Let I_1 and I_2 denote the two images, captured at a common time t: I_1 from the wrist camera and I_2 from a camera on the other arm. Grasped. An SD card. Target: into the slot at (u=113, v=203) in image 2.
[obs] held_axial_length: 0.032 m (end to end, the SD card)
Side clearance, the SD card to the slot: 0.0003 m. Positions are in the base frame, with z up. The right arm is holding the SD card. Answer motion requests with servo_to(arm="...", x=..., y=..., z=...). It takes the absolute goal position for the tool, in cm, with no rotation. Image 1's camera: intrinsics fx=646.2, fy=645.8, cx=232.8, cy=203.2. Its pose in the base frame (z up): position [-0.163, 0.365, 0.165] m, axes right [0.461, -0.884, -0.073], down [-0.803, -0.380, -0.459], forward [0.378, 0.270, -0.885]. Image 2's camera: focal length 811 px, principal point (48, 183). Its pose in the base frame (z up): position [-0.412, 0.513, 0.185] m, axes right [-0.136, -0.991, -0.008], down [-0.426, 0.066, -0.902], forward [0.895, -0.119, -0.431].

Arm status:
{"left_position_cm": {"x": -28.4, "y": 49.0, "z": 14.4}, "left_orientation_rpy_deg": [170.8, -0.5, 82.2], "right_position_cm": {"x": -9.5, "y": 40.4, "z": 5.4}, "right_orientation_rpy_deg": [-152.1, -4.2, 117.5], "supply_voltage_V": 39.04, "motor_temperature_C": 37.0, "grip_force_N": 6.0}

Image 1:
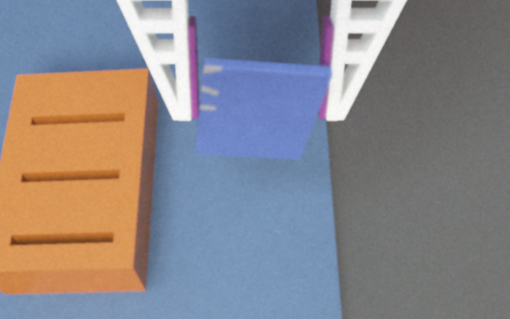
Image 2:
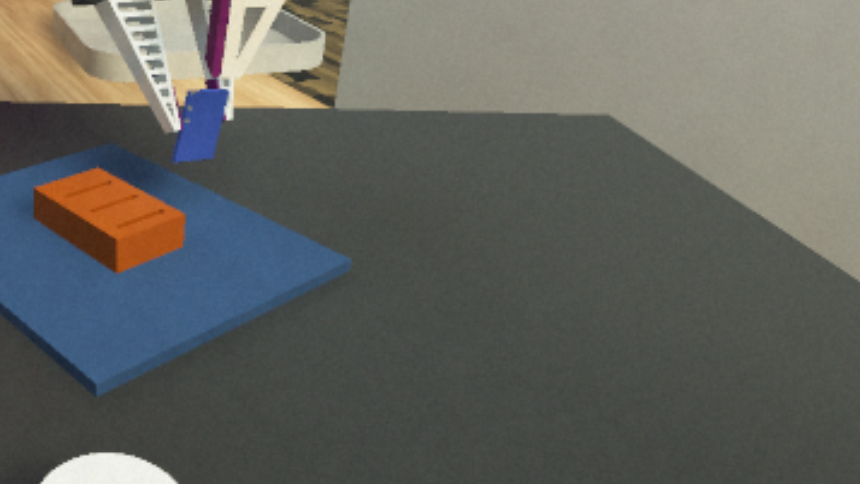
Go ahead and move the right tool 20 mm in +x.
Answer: servo_to(arm="right", x=-7.5, y=40.4, z=5.4)
